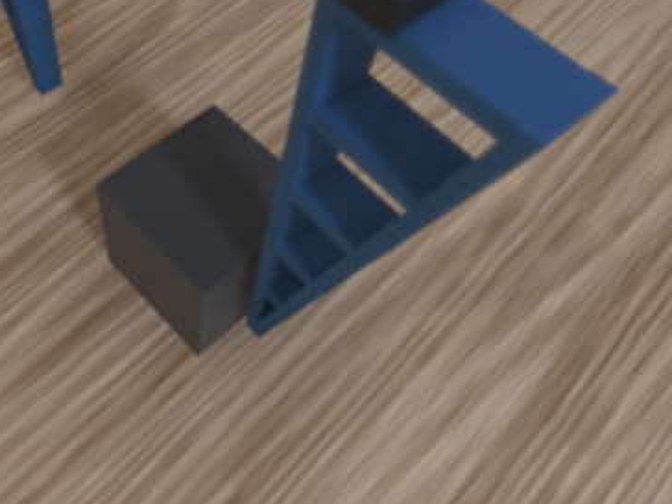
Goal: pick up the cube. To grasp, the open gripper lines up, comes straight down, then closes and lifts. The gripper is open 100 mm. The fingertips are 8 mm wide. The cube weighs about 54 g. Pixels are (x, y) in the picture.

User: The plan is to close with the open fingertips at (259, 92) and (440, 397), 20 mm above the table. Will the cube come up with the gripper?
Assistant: No
